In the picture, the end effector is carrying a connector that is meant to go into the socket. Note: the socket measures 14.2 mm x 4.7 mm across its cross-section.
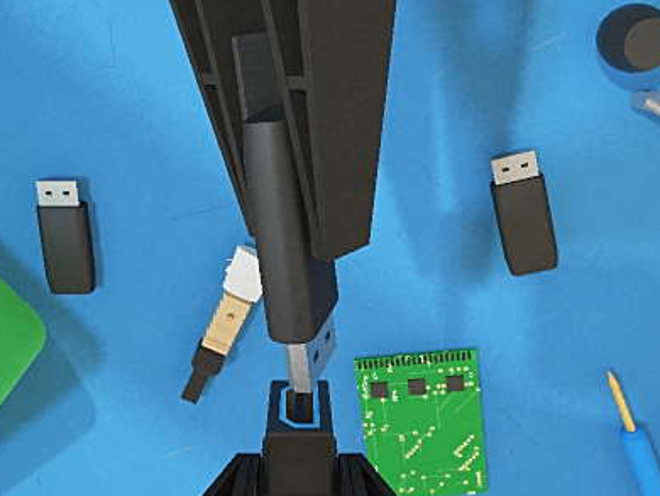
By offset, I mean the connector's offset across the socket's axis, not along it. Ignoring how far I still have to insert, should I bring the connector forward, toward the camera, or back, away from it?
I should bring it back.
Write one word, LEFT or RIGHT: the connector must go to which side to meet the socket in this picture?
LEFT
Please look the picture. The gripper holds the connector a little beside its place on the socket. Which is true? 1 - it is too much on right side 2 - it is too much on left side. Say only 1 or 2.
1
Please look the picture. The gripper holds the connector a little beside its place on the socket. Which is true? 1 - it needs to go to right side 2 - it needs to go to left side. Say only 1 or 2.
2
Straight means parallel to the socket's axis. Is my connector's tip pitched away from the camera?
Yes.
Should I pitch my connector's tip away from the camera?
No.
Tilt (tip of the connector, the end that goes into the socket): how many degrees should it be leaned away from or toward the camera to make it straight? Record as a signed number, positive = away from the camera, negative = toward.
-7°
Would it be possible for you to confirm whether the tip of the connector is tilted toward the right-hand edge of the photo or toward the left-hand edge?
It is tilted toward the right-hand edge.
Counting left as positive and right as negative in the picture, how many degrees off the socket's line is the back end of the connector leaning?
7°
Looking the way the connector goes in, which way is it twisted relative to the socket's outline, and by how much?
Clockwise, 20°
